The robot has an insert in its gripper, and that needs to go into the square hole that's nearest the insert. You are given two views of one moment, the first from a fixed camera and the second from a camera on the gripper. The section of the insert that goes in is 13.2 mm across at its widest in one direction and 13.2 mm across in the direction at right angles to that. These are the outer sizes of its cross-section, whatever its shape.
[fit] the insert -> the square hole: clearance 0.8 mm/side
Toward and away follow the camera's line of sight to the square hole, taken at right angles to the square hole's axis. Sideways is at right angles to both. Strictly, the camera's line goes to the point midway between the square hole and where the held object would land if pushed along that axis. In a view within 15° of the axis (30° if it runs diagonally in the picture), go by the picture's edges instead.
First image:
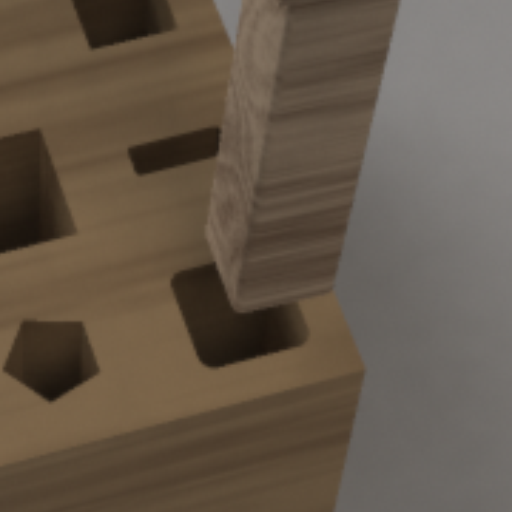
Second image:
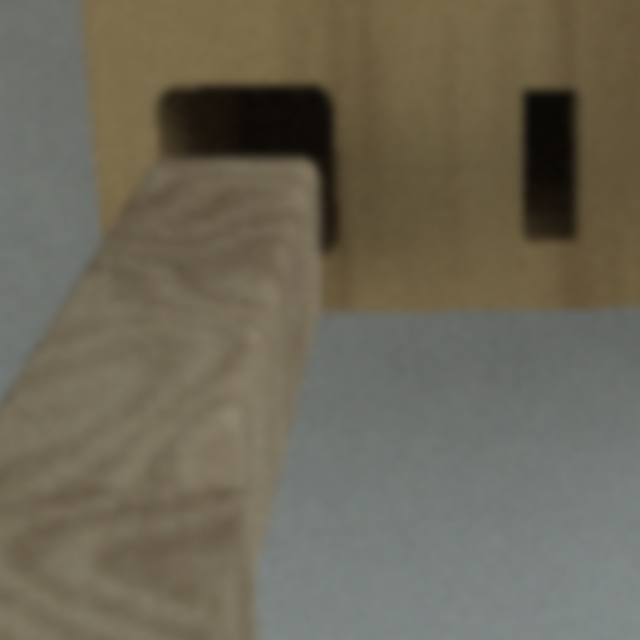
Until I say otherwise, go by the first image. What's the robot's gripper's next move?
Swing the insert's back end 2 deg towards the camera, pivoting on its tip. Move the insert 2.8 mm left and 1.6 mm towards the camera. Then guide it straight in.
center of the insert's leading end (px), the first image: (269, 260)
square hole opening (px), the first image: (239, 308)
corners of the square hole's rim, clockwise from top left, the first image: (166, 274), (275, 246), (314, 342), (203, 371)
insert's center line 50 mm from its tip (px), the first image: (316, 14)
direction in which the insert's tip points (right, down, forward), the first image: [-0.04, 0.56, 0.83]
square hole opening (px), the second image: (248, 172)
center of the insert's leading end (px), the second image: (234, 241)
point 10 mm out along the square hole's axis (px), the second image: (230, 201)
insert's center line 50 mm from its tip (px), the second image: (119, 521)
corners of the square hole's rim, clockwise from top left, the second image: (153, 85), (332, 82), (340, 256), (166, 259)
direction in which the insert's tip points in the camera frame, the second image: [0.02, -0.33, 0.94]
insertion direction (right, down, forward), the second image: [0.04, -0.29, 0.96]
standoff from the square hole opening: 10.2 mm
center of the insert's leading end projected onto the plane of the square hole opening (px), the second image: (252, 209)
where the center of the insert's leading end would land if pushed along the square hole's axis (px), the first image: (262, 300)
